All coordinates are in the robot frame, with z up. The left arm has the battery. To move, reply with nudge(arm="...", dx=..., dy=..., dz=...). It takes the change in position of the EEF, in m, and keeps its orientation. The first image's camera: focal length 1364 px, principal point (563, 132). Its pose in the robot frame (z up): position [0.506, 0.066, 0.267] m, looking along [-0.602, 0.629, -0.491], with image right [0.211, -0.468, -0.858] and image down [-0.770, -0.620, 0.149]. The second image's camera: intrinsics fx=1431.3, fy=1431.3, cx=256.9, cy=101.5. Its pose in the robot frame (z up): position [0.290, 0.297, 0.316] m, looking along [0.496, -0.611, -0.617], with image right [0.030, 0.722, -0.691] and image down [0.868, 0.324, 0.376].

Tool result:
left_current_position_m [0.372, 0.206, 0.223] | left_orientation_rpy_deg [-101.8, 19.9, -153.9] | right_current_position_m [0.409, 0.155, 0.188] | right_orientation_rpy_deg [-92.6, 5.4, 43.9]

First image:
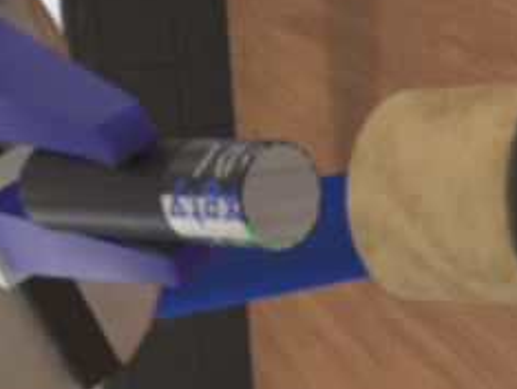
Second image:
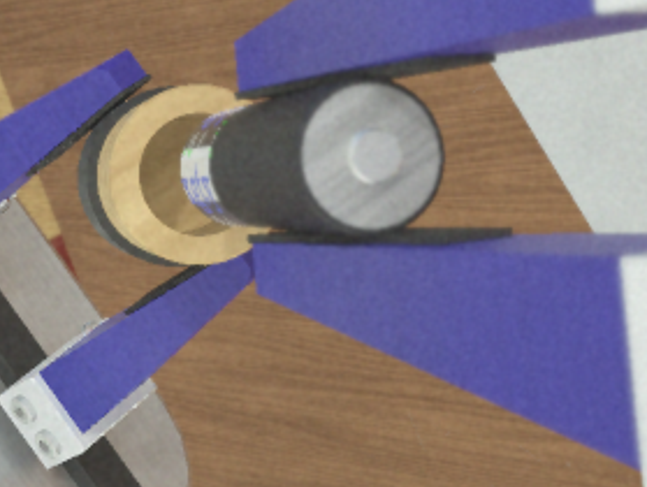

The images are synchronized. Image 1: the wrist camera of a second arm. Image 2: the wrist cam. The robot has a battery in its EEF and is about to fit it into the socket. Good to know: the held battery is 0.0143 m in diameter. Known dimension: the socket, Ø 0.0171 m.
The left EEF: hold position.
nudge(arm="left", dx=0.000, dy=0.000, dz=0.000)

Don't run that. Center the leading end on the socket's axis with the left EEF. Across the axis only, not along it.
nudge(arm="left", dx=0.000, dy=0.000, dz=0.001)
